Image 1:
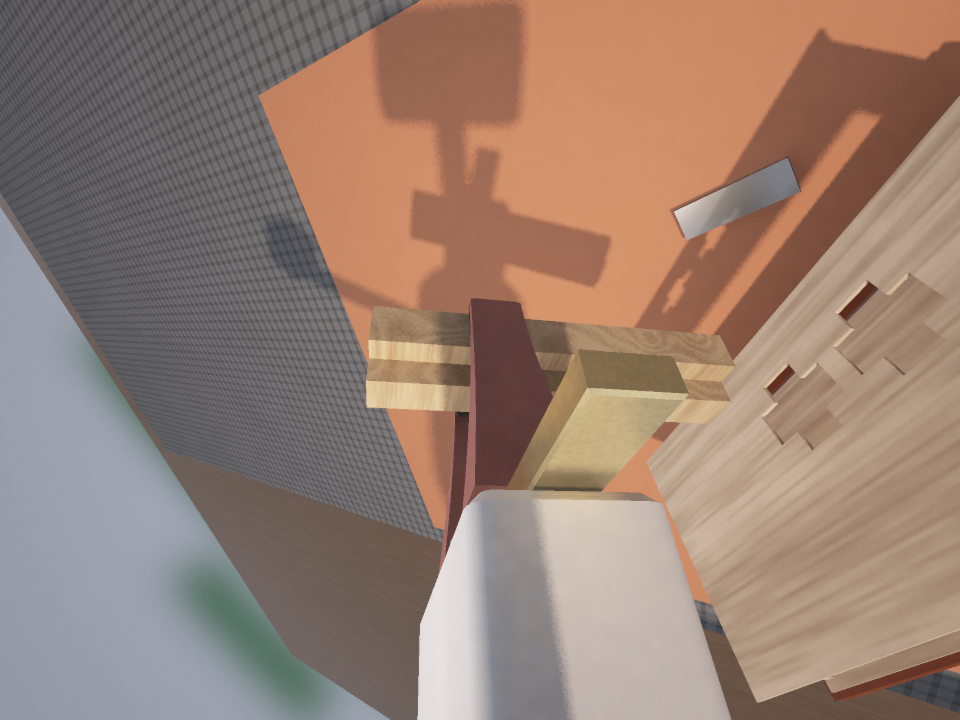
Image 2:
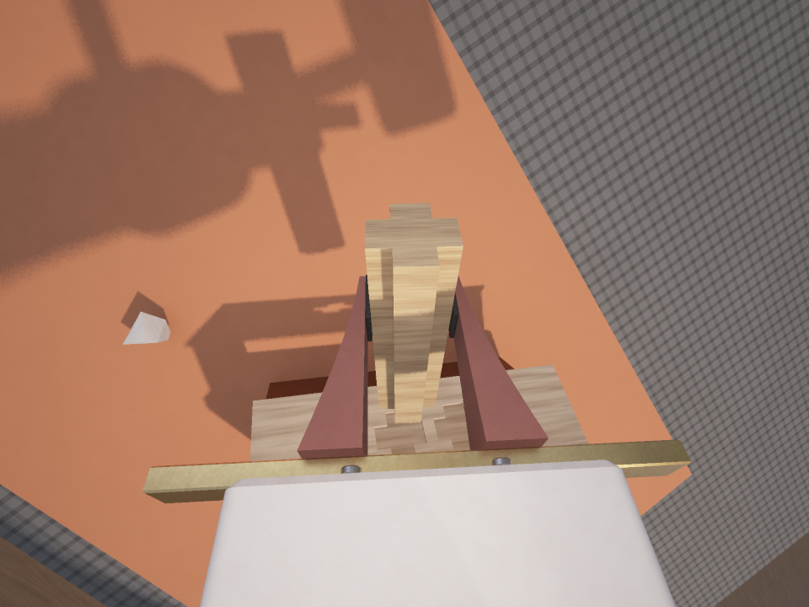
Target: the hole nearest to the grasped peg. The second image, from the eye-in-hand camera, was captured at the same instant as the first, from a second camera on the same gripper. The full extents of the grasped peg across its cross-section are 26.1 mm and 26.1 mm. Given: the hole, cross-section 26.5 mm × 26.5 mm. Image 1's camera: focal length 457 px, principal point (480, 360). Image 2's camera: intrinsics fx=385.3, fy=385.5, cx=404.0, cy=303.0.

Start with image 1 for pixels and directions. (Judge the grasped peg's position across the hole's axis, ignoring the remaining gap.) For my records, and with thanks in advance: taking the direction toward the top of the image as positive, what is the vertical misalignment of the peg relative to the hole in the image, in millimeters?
+6 mm
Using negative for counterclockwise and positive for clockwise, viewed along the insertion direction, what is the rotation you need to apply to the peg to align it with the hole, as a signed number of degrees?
-8°
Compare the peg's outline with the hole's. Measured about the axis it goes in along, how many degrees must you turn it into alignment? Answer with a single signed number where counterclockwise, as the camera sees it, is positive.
+8 degrees
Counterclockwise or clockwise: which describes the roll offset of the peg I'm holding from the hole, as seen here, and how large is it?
Clockwise, 8°.
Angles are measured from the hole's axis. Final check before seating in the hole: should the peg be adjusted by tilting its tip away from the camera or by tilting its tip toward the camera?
It should be adjusted by tilting its tip 6° away from the camera.
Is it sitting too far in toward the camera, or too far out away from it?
Too far out away from it
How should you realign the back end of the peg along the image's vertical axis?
Tilt it up
